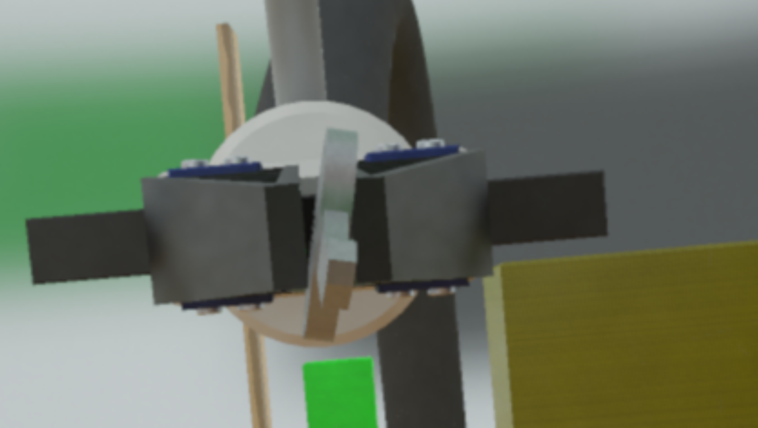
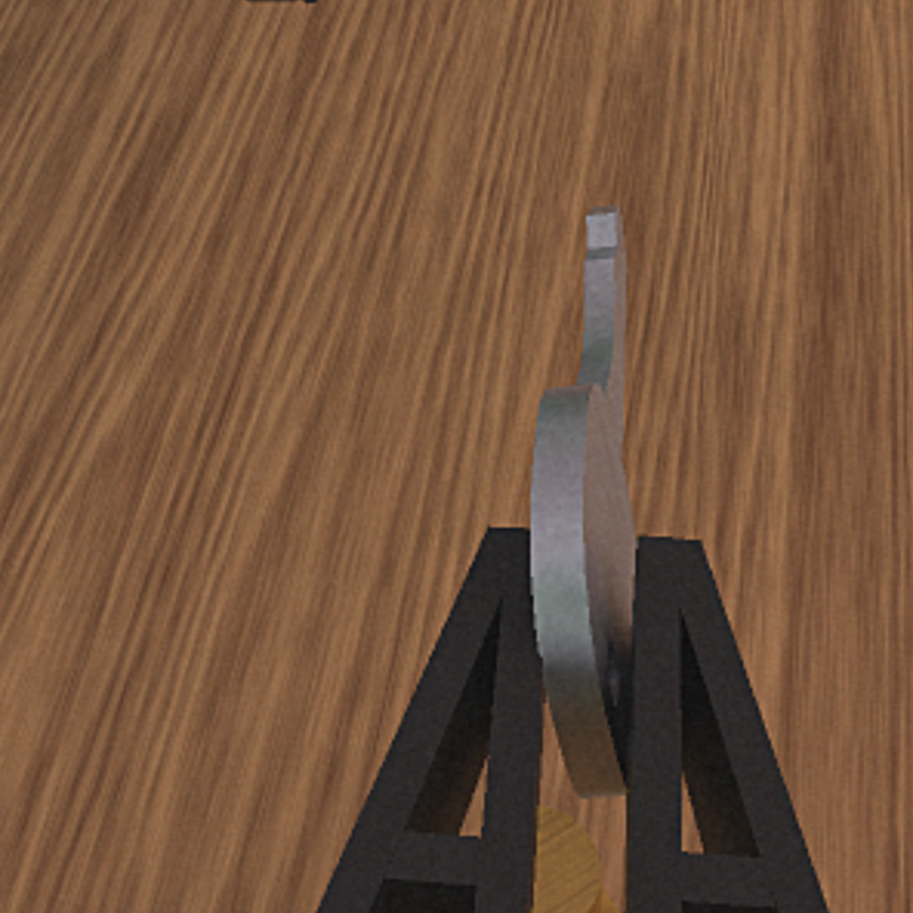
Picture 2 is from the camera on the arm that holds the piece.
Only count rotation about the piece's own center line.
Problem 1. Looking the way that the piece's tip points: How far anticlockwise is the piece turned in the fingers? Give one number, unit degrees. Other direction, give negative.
12

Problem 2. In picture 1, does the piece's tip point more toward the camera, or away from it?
toward

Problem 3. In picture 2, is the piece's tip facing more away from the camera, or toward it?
away

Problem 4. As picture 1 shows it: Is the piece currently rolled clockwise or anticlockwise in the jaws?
clockwise
